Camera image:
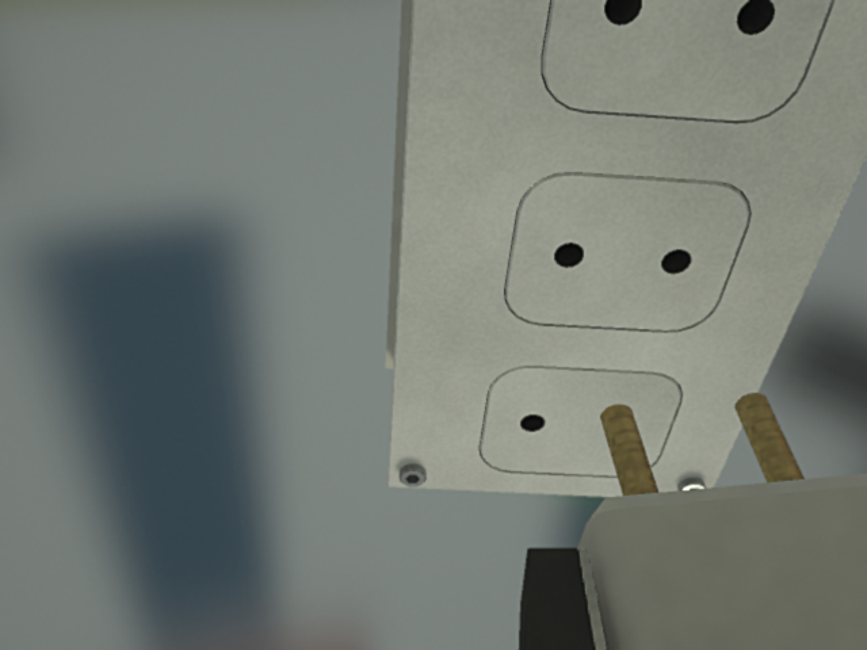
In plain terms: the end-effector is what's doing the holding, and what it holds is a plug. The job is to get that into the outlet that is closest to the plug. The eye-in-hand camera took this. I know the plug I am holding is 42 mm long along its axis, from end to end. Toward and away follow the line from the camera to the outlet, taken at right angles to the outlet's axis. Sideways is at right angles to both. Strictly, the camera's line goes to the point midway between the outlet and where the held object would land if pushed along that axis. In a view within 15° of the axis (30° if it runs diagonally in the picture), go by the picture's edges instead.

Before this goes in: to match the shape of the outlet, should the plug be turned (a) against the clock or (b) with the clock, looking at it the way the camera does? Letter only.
b

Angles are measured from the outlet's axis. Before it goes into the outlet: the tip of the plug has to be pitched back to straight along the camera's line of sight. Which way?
Away from the lens

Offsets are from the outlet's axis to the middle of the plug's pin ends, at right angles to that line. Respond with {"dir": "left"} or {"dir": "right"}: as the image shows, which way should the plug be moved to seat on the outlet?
{"dir": "left"}

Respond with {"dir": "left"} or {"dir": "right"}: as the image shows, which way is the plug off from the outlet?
{"dir": "right"}
